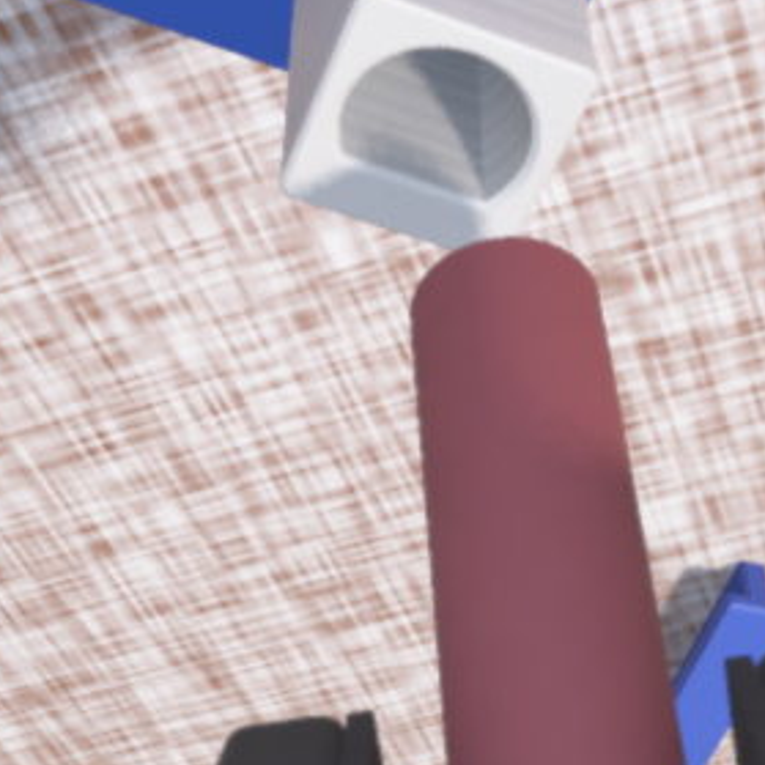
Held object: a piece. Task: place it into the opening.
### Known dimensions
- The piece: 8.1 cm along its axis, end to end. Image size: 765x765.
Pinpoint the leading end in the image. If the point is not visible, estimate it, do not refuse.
x=504, y=308
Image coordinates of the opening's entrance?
x=435, y=137
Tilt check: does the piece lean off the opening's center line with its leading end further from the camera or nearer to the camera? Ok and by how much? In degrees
2° nearer
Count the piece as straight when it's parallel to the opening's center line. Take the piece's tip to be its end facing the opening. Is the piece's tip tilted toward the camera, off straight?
Yes.
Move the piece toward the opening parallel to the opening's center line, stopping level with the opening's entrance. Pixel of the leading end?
x=498, y=196
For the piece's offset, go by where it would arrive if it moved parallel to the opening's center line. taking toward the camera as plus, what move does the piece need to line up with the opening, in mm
+5.3 mm
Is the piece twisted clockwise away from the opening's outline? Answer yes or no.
No
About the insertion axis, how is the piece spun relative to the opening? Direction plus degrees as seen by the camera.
CCW 30°
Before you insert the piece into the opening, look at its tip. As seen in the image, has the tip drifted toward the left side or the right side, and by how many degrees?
The left side, 3 degrees
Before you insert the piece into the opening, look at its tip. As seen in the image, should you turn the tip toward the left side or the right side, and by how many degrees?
The right side, 3 degrees
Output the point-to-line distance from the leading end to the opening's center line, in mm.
6.9
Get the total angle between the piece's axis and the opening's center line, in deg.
3
